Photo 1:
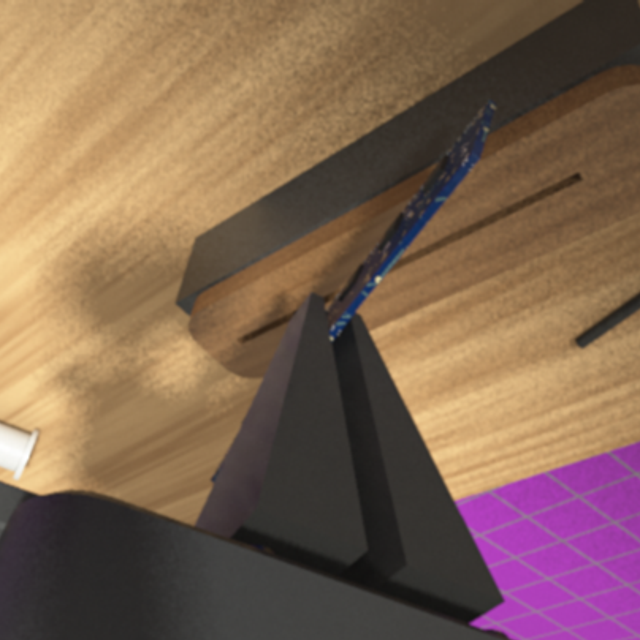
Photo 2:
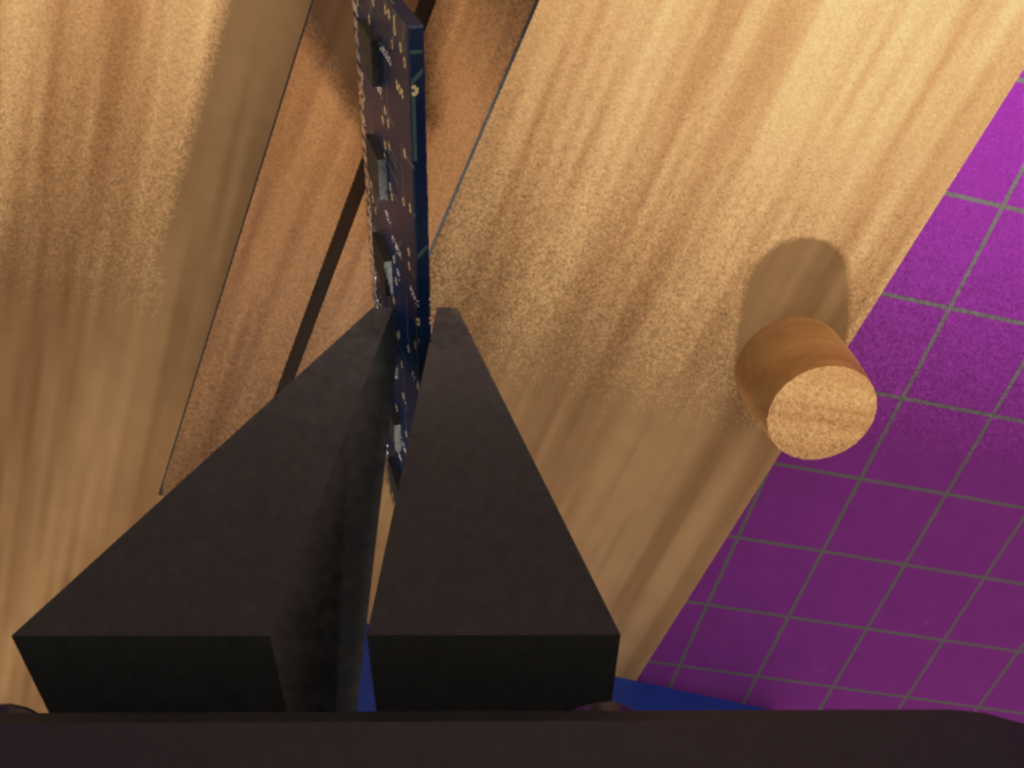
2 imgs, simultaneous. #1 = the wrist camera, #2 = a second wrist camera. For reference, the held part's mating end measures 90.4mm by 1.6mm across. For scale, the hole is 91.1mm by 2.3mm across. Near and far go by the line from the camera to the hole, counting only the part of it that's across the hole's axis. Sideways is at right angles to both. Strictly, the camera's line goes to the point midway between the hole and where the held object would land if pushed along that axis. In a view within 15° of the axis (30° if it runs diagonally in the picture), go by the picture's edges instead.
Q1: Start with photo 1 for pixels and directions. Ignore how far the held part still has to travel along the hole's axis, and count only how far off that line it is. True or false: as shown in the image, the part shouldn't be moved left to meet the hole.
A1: True

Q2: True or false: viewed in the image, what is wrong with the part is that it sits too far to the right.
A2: False

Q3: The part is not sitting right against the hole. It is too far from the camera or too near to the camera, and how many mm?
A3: Too near to the camera, by 4.3 mm.

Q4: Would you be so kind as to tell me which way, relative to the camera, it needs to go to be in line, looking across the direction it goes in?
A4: Away from the camera

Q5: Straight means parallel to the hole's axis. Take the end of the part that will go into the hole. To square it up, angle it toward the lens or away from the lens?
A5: Toward the lens

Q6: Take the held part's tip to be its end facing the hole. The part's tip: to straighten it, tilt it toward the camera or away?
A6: Toward, by 15°.

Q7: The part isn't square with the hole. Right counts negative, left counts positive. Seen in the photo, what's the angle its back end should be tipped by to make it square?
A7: -10°

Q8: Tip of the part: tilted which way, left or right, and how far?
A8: 10° to the right

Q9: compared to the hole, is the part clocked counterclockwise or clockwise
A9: counterclockwise
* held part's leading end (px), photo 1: x=358, y=273
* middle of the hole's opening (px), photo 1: x=385, y=270
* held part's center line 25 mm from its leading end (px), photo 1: x=331, y=326
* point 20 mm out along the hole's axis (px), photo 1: x=382, y=331
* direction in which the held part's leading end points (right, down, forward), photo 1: [0.31, -0.53, 0.79]
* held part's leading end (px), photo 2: x=376, y=270
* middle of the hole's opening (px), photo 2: x=334, y=251
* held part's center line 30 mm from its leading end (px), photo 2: x=418, y=381
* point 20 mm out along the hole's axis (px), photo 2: x=313, y=301
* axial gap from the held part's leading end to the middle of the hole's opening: 6.6 mm
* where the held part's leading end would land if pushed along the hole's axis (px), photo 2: x=380, y=255
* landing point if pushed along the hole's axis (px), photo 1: x=360, y=254
